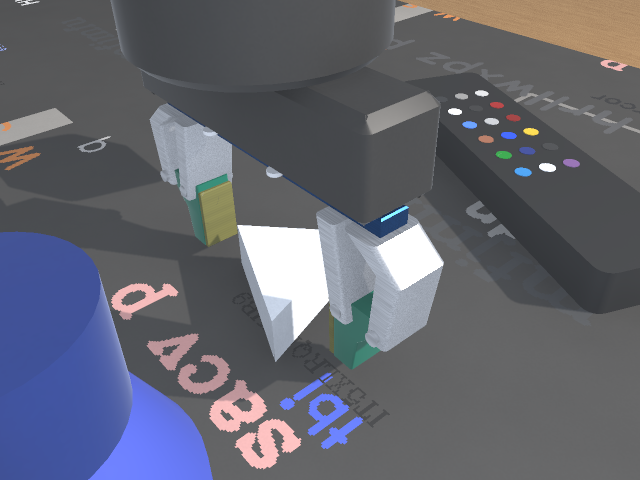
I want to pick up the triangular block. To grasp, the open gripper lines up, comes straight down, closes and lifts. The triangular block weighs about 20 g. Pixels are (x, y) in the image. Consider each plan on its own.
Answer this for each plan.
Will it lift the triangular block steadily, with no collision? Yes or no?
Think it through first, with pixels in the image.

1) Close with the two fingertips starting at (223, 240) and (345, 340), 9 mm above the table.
Way in: clear.
The fingers overlap it by 10 mm from their tips.
Width at the pads: 47 mm
Once gripped, the pads press on it about 10° from head-on.
Weight: about 20 g
Center of mass: (290, 275), 7 mm horizontally from the middle of where it's gripped
The pads can hold that.
Answer: Yes

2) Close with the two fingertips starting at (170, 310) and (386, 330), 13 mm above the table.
Way in: clear.
The fingers overlap it by 6 mm from their tips.
Width at the pads: 11 mm
Once gripped, the pads press on it about 25° from head-on.
Weight: about 20 g
Center of mass: (290, 275), 27 mm horizontally from the middle of where it's gripped
The pads can hold that.
Answer: Yes
